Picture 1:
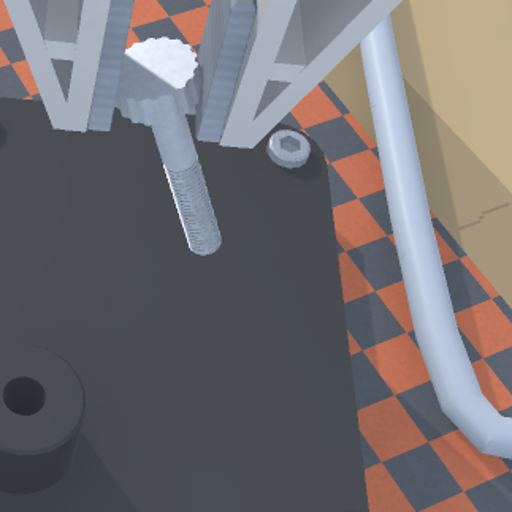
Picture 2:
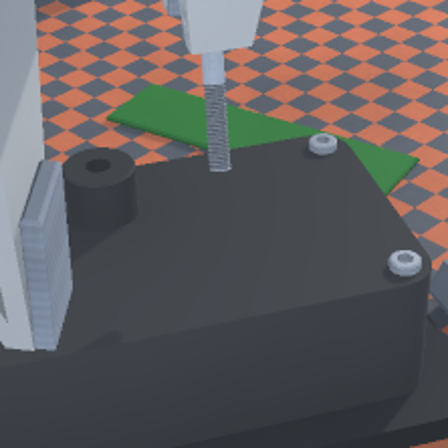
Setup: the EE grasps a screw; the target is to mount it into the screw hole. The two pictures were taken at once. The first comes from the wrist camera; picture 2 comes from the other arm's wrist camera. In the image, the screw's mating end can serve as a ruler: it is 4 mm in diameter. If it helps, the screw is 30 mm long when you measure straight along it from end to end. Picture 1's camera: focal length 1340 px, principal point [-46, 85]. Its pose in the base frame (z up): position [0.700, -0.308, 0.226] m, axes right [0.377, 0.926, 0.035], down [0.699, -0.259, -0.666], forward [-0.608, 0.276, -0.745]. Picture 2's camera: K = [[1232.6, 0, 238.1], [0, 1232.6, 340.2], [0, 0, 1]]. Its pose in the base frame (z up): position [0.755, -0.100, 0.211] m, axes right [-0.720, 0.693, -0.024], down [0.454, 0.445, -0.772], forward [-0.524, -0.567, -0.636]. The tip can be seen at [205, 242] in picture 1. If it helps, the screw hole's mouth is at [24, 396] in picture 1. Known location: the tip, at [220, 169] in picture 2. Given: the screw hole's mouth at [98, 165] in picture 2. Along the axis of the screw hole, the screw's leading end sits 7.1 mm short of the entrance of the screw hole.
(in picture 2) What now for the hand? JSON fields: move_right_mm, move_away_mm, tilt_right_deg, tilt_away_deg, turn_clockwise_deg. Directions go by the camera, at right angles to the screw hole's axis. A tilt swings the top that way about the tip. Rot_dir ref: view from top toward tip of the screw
{"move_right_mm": -22.4, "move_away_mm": 16.0, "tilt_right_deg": 1, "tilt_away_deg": -21, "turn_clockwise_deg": 0}
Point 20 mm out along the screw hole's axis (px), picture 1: [38, 301]
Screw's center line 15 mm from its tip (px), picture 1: [180, 159]
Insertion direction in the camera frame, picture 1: [-0.04, 0.67, 0.74]
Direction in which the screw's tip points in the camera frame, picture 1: [0.31, 0.70, 0.64]
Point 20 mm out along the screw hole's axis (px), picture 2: [87, 70]
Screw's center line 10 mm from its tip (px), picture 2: [216, 113]
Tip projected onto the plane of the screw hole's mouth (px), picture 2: [221, 203]
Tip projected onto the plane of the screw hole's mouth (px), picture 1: [195, 276]
